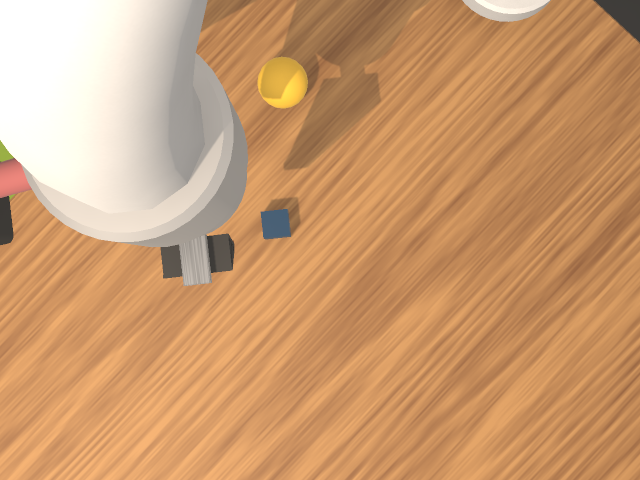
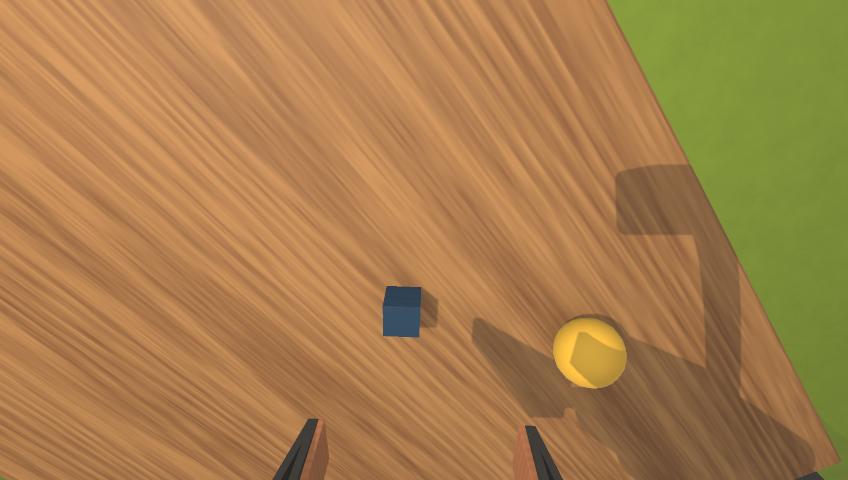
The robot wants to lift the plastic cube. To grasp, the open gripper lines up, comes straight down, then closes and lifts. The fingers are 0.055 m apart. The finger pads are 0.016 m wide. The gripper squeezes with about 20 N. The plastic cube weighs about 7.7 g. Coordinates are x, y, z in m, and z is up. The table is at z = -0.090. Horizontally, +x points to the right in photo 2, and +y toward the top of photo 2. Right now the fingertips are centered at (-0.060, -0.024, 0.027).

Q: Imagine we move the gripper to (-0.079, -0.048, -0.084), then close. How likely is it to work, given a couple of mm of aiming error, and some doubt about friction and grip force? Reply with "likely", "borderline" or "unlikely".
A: likely

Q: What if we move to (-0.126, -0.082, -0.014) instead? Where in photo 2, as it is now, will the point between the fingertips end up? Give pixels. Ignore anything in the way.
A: (277, 445)
